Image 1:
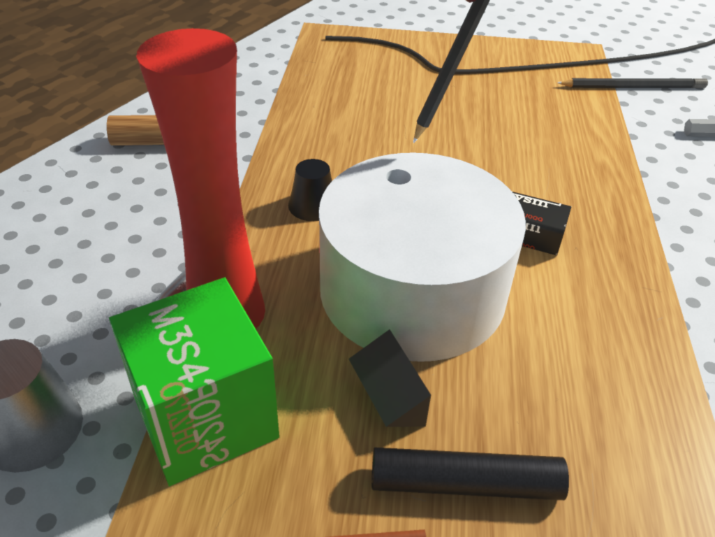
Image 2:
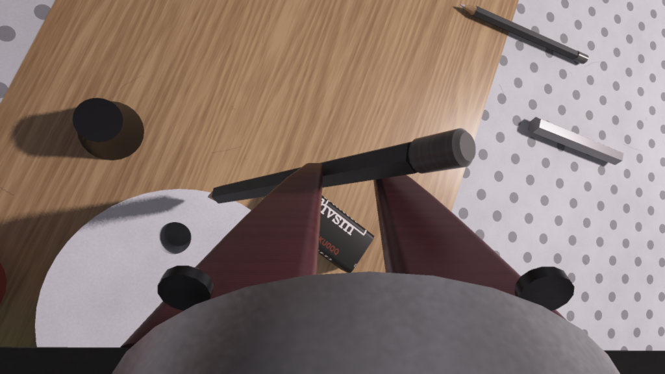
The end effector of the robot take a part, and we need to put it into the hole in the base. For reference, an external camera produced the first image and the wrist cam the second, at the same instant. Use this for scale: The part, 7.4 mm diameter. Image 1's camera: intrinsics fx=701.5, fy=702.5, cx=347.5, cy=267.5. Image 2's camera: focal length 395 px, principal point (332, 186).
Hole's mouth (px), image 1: (398, 176)
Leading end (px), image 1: (413, 142)
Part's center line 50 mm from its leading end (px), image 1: (454, 56)
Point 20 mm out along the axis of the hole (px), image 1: (401, 144)
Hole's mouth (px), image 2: (174, 238)
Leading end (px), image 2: (208, 196)
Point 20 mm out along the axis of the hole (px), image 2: (170, 242)
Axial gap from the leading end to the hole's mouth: 8.2 mm
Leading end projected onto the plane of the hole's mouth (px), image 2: (208, 197)
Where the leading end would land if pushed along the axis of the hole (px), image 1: (412, 155)

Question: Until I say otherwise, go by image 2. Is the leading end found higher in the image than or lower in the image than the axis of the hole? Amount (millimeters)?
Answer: Higher, 17.3 mm

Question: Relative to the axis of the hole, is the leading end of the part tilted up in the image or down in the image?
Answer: Down

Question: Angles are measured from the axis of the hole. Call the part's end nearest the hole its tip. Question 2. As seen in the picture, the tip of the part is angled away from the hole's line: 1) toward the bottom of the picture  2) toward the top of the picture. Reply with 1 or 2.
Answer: 1

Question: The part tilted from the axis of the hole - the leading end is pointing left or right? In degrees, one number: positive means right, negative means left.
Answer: -22

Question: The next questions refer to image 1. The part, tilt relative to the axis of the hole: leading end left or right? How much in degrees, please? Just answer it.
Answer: Left, 19°

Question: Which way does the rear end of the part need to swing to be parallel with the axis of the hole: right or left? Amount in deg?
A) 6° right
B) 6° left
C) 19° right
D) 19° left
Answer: D
